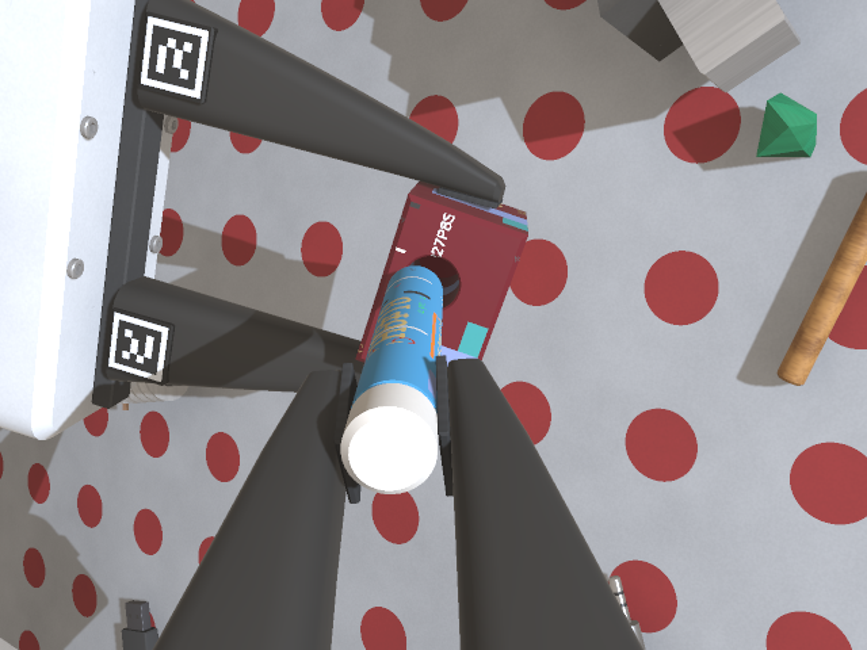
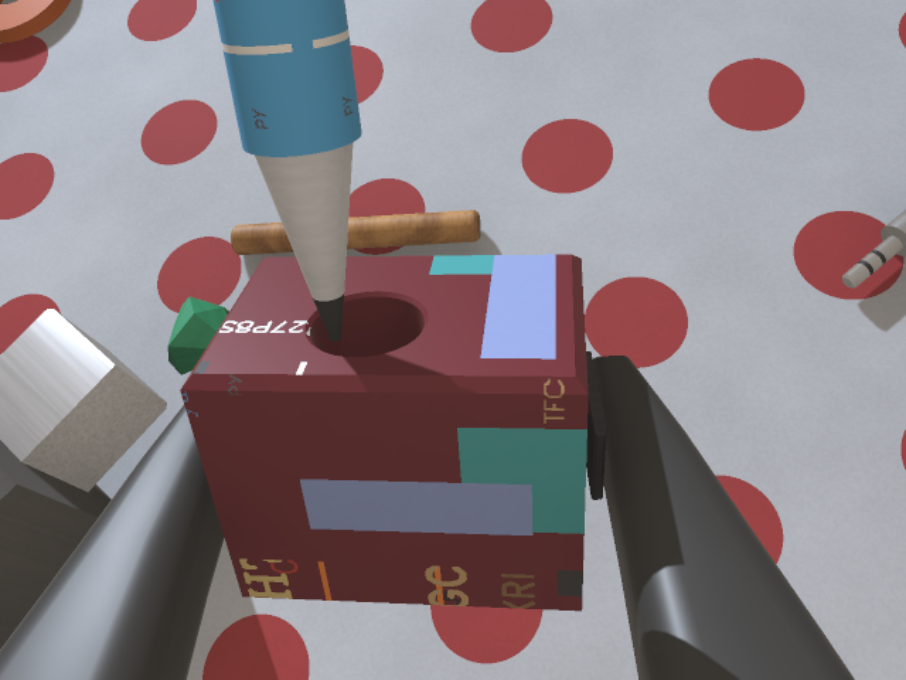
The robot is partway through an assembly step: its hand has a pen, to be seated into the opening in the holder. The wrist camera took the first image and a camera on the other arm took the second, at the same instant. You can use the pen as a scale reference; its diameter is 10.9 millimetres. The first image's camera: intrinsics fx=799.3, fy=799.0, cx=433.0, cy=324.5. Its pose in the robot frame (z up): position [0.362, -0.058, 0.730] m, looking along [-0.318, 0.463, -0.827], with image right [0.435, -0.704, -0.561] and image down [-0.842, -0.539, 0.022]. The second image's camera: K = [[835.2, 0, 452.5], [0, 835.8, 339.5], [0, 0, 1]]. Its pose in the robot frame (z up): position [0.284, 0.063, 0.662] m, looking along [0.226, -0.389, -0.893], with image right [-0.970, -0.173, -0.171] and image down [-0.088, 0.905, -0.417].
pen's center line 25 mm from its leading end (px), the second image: (295, 95)
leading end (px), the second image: (335, 339)
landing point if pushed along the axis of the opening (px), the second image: (335, 340)
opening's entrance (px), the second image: (366, 322)
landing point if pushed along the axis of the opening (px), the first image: (419, 267)
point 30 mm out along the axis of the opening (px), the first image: (415, 324)
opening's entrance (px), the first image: (430, 284)

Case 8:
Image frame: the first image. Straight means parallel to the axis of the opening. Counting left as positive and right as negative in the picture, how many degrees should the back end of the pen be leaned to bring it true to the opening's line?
4°
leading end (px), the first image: (419, 268)
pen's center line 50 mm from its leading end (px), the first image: (407, 341)

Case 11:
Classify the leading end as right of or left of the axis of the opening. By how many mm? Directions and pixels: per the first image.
left, 2.6 mm

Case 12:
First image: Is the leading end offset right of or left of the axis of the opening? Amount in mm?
left, 2.6 mm
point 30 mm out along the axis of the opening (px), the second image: (325, 31)

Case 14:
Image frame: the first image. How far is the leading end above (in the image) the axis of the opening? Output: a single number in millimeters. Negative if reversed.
3.6

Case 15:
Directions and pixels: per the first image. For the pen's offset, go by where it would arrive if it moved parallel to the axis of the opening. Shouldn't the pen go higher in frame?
No
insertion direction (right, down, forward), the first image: [0.09, -0.30, 0.95]

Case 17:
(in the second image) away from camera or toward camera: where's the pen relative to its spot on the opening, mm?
toward camera, 2.7 mm

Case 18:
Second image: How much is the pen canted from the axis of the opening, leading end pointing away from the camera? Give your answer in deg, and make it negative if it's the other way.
-4

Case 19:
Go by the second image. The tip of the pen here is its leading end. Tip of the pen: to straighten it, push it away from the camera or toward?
Away
